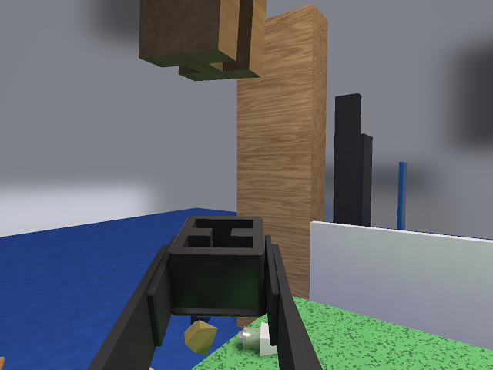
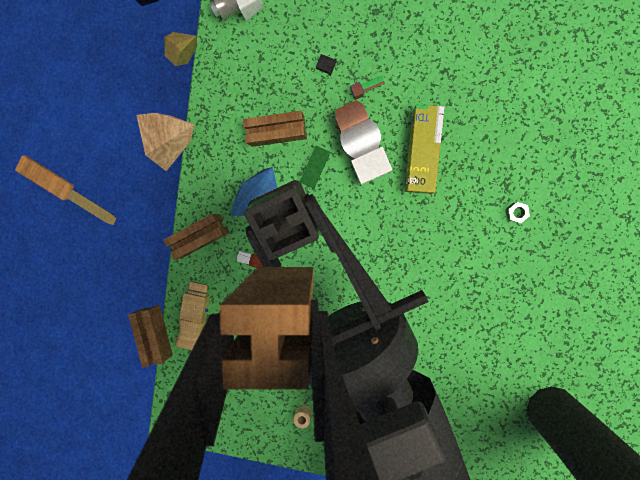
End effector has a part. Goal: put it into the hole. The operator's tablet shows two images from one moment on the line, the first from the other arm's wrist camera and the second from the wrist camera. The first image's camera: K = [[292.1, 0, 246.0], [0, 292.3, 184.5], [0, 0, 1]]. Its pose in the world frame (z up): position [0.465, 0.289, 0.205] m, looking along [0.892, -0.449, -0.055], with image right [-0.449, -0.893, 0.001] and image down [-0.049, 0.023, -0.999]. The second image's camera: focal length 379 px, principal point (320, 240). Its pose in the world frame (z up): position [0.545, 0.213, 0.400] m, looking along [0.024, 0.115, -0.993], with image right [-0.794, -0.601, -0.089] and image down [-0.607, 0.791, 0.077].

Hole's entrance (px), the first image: (221, 231)
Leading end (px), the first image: (204, 68)
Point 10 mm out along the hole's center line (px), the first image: (220, 208)
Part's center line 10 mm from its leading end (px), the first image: (205, 31)
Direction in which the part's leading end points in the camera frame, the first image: [-0.07, 0.99, 0.11]
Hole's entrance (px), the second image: (281, 225)
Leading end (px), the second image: (285, 294)
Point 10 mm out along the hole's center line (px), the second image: (280, 229)
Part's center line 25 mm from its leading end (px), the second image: (279, 310)
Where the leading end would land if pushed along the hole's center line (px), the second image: (293, 252)
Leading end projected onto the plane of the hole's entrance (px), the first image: (211, 254)
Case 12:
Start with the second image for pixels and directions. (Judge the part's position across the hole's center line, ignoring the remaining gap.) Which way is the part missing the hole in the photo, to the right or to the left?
It's missing it to the right.
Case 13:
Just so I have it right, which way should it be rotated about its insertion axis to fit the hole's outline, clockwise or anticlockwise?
Anticlockwise
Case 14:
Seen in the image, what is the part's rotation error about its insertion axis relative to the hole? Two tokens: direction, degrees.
clockwise 25
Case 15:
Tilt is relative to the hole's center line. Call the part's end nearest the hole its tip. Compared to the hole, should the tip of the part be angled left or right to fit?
Left.
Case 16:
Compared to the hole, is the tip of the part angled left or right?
Right.
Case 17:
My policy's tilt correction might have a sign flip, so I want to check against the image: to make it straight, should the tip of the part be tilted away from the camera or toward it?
The tip should be tilted toward the camera.
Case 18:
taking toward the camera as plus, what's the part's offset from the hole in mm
-14.5 mm
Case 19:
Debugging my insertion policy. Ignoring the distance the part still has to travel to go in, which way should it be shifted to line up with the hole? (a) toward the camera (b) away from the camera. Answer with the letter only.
a
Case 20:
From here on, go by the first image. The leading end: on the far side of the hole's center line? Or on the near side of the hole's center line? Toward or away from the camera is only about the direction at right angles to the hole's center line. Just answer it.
Near side
